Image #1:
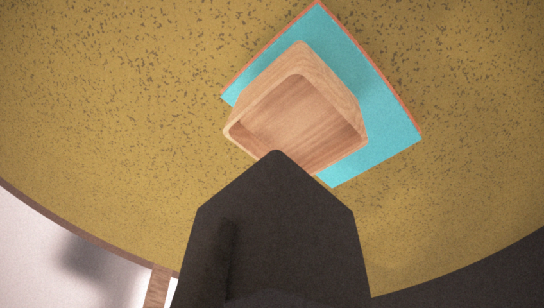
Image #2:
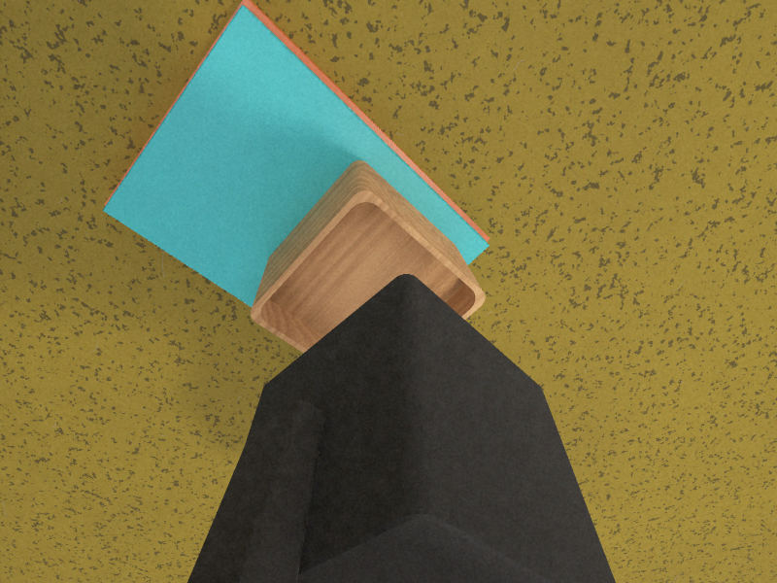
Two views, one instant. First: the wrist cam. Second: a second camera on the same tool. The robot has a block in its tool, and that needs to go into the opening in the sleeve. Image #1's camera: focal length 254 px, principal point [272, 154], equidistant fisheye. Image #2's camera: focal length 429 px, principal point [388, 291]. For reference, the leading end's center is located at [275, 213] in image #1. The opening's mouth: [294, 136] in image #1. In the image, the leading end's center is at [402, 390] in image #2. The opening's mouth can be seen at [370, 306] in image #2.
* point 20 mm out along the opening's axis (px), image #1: [291, 171]
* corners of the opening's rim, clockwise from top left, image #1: [224, 132], [297, 69], [366, 141], [292, 184]
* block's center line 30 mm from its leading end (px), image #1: [272, 300]
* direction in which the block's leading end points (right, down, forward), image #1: [0.03, -0.61, 0.79]
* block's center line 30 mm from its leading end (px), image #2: [407, 563]
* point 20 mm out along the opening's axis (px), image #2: [375, 352]
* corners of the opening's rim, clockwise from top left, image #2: [364, 194], [482, 298], [374, 392], [253, 315]
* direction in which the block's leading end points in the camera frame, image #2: [0.00, -0.57, 0.82]
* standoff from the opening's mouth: 36.3 mm
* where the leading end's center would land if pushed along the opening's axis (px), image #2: [384, 294]
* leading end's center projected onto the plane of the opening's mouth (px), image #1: [285, 142]

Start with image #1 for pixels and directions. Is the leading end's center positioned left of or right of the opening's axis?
left

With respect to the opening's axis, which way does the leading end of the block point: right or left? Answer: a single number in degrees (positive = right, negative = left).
-6

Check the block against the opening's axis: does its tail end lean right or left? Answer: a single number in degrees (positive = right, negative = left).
6

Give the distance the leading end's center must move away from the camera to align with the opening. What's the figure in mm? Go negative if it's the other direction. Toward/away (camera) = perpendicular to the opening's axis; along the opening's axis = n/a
-3.5

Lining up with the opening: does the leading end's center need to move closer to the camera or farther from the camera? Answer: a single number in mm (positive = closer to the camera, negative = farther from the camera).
3.5

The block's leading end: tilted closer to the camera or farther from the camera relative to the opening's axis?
farther

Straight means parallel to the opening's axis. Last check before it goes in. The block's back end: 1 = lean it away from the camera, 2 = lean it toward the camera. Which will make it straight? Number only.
1

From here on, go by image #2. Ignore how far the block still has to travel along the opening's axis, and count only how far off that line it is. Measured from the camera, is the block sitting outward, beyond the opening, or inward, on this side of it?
Inward

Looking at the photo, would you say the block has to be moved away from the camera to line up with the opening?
Yes
